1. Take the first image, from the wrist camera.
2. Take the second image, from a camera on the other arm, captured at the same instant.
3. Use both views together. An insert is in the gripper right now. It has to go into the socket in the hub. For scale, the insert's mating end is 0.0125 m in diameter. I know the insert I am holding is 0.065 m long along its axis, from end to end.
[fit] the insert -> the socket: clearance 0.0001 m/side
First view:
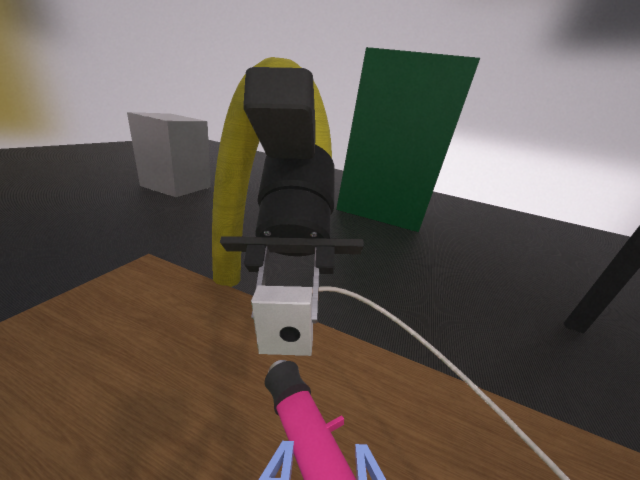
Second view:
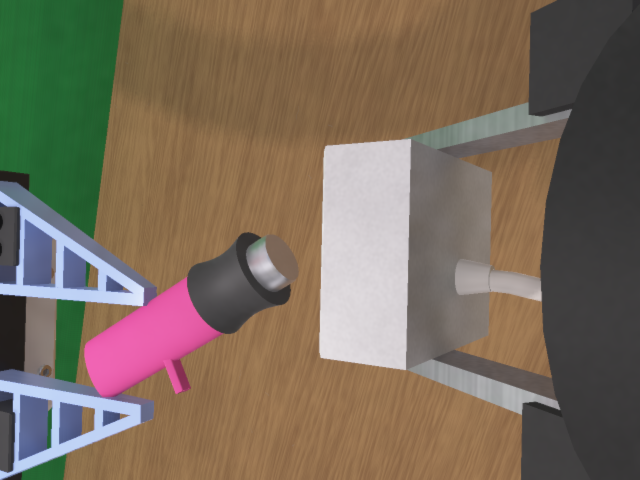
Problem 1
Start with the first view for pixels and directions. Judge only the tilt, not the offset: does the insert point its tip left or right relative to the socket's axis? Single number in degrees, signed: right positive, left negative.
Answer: -28
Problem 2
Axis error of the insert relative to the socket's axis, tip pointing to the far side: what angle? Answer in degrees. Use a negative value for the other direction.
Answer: 12
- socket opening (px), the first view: [289, 334]
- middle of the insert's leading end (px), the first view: [278, 368]
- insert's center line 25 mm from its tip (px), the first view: [296, 407]
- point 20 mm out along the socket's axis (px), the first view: [284, 361]
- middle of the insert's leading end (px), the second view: [282, 256]
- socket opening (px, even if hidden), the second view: [383, 273]
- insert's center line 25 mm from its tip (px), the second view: [204, 304]
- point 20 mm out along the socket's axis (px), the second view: [303, 268]
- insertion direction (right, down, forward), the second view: [0.85, 0.02, -0.53]
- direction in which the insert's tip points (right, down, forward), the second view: [0.79, -0.48, -0.38]
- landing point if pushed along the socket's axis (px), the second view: [382, 260]
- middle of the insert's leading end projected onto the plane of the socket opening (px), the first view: [285, 333]
